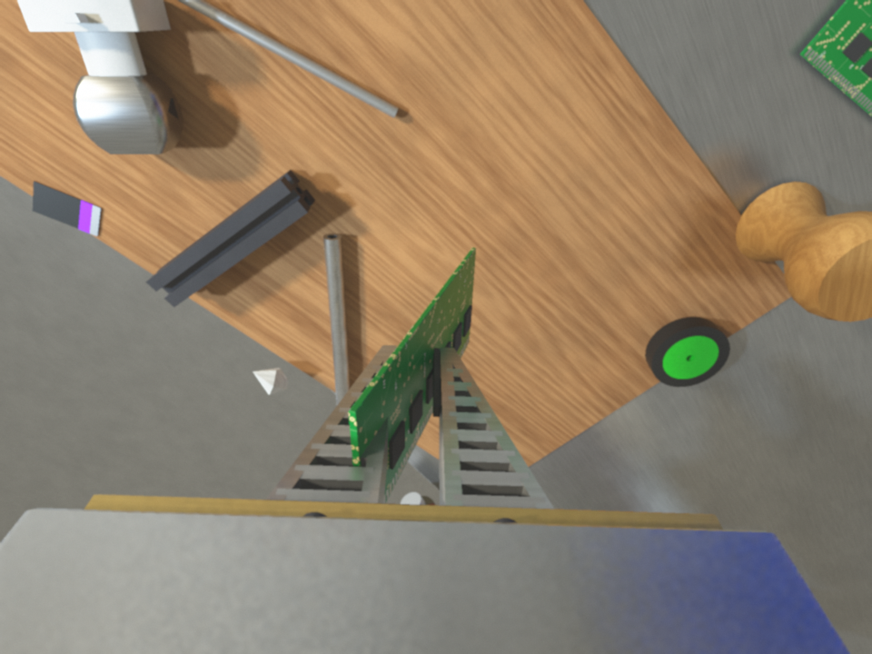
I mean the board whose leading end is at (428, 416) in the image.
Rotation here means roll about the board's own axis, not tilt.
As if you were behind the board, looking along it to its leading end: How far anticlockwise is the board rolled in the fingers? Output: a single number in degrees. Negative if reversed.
-19
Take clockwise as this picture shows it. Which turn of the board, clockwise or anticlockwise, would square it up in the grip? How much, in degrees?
anticlockwise, 19°
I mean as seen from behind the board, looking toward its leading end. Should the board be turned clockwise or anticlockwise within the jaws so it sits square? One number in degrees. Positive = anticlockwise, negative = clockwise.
+19
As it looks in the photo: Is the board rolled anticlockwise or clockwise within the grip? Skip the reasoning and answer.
clockwise
